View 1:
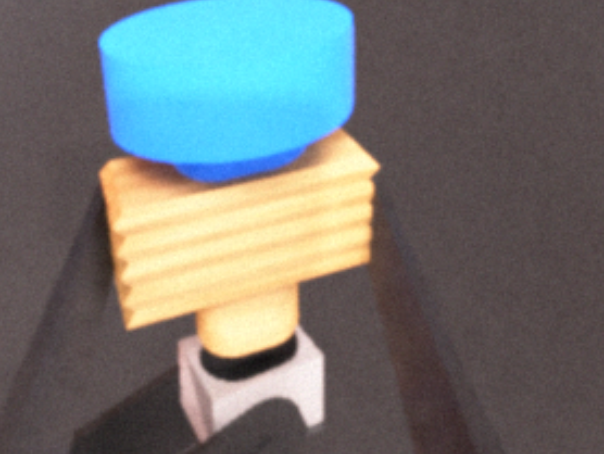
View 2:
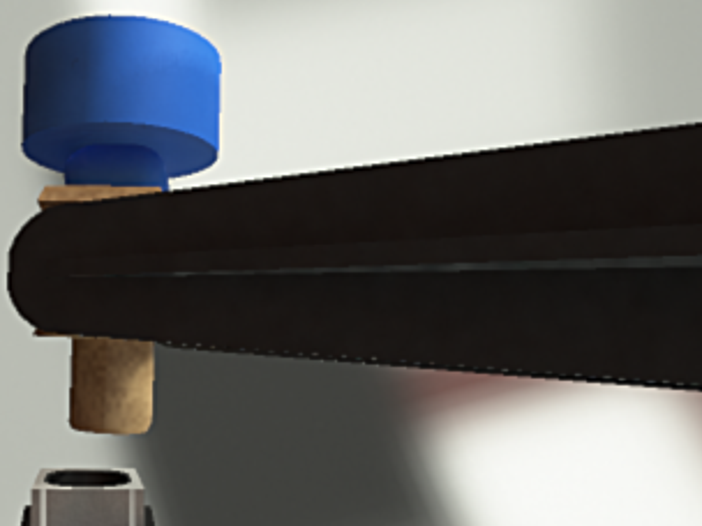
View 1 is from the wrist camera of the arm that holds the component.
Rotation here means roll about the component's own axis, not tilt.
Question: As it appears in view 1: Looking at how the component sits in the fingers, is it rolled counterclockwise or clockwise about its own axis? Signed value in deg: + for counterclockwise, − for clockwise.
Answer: +18
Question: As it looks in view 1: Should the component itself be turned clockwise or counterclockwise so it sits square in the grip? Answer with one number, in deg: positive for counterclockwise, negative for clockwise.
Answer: -18
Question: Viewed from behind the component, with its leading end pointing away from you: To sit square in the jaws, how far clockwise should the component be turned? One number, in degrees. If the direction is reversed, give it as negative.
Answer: +18
